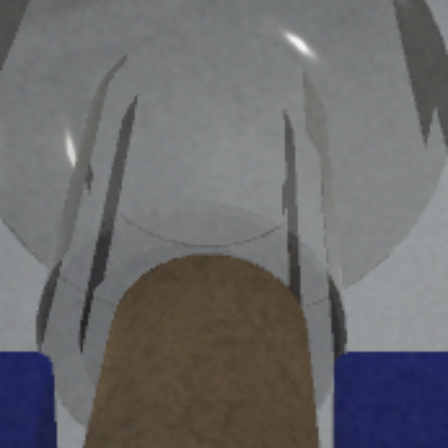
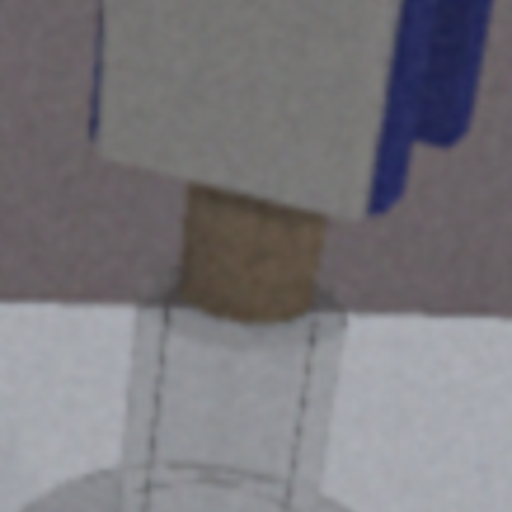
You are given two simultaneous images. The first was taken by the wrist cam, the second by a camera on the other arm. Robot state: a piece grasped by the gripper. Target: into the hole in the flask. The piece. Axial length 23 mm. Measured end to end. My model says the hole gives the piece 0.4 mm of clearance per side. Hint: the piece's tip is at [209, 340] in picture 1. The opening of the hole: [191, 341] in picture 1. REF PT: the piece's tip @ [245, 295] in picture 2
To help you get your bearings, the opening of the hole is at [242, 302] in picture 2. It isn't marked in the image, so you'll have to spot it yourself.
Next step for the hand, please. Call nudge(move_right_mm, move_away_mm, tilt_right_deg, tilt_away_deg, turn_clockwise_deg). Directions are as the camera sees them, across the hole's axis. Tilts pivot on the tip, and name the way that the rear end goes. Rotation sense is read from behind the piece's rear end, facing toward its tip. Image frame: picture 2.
nudge(-0.2, -1.1, 0, 0, 0)
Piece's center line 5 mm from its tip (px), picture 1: [205, 397]
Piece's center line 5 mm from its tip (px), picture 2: [252, 244]
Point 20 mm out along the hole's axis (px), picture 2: [271, 88]
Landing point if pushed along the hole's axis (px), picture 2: [245, 297]
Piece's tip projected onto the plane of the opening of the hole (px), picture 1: [209, 338]
